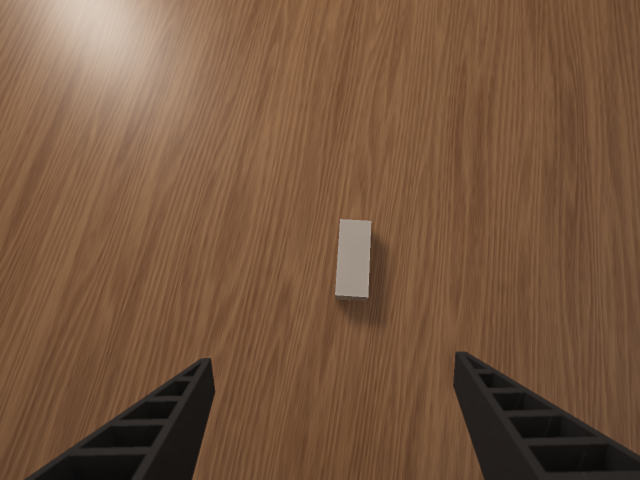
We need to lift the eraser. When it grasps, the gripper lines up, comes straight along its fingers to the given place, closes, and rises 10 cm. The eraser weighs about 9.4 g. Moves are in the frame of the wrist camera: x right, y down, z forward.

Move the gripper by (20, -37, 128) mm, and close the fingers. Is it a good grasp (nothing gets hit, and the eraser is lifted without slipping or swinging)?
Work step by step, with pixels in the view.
Open fingertips: (289, 260) and (427, 256)
Their height above the table: 10 mm
Way in: clear.
The fingers overlap it by 8 mm from their tips.
Width at the pads: 20 mm
Once gripped, the pads press on it head-on.
Weight: about 9.4 g
Center of mass: (353, 259)
The pads can hold that.
Answer: Yes.

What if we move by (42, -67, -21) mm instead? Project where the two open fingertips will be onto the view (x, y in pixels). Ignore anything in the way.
(329, 187) and (605, 177)

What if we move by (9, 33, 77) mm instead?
(264, 396) and (430, 392)

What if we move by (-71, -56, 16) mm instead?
(44, 223) and (262, 216)
